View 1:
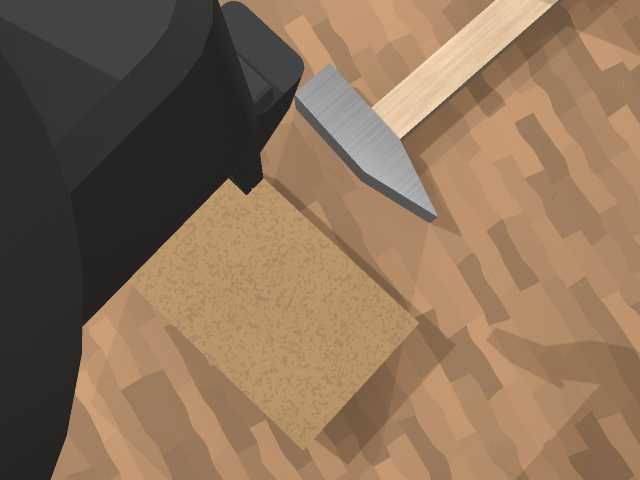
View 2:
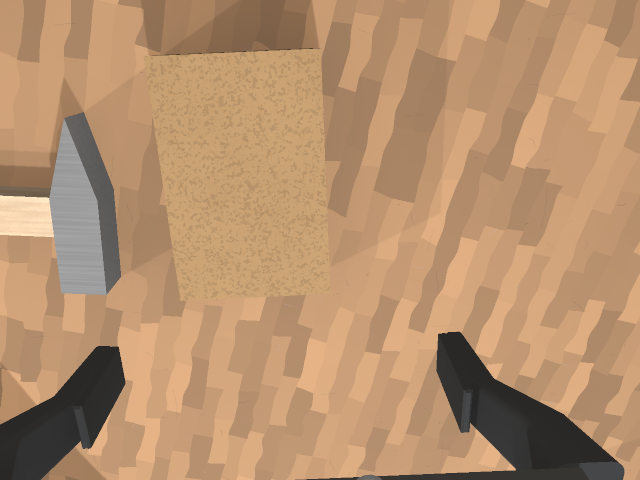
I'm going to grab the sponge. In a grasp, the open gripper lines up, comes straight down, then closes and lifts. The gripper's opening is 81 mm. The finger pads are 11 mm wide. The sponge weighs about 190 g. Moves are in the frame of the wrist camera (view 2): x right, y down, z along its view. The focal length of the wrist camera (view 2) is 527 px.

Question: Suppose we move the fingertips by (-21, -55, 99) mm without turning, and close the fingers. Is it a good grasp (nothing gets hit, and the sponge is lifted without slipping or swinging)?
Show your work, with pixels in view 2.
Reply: Open fingertips: (158, 188) and (340, 181)
Their height above the table: 25 mm
Way in: clear.
The fingers overlap it by 6 mm from their tips.
Width at the pads: 70 mm
Once gripped, the pads press on it head-on.
Weight: about 190 g
Center of mass: (248, 176), 2 mm horizontally from the middle of where it's gripped
The pads can hold that.
Answer: Yes.

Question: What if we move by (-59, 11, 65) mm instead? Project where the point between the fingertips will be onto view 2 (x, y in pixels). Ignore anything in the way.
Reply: (140, 348)

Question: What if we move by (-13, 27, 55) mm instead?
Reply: (256, 396)

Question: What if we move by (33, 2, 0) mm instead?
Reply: (407, 366)

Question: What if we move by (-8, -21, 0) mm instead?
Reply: (248, 276)

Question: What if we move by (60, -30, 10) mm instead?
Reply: (497, 241)

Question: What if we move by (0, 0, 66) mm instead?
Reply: (293, 319)

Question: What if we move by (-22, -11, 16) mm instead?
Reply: (207, 306)

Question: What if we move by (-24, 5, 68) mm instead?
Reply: (232, 331)
